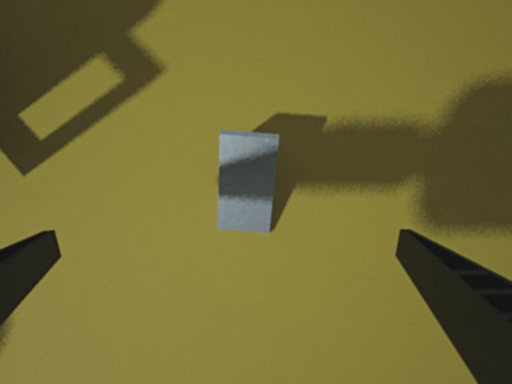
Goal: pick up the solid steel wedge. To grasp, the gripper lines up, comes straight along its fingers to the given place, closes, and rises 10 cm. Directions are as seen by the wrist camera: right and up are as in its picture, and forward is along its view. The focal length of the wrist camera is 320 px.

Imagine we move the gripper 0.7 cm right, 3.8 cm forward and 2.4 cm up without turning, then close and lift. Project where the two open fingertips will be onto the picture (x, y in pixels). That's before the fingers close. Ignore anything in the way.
(128, 172) and (374, 172)

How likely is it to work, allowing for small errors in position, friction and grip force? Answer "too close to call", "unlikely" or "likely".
too close to call
